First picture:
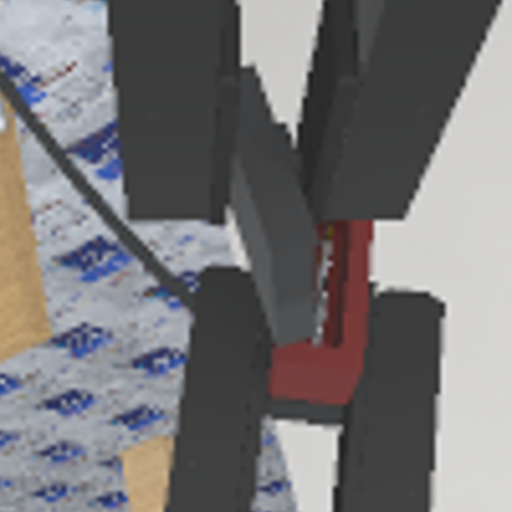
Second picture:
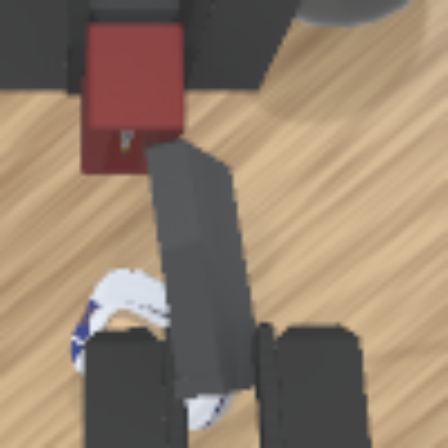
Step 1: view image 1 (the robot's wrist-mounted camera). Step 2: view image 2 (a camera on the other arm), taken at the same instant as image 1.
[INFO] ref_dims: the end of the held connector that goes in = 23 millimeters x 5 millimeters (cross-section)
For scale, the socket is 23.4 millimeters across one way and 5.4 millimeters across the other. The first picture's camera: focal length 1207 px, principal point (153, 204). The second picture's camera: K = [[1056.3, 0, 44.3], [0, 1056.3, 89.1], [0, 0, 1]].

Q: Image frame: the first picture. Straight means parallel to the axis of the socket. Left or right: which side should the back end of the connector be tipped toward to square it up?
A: Right
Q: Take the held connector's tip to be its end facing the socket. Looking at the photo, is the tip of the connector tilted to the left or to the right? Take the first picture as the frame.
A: To the right.
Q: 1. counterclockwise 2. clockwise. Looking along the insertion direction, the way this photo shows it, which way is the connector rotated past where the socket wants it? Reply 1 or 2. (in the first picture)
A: 1
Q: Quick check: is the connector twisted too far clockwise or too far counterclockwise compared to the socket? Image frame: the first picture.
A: counterclockwise
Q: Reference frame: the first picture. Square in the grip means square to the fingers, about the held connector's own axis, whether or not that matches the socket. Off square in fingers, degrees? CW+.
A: -14°
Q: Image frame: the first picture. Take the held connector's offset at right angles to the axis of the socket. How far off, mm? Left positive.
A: 7.6 mm
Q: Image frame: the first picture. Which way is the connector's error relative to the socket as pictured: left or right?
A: Left
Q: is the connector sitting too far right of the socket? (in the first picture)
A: no
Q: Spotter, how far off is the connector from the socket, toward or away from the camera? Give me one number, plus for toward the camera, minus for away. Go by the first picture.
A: +2.7 mm
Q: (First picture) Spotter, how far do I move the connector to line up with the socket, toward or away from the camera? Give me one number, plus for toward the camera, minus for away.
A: -2.7 mm
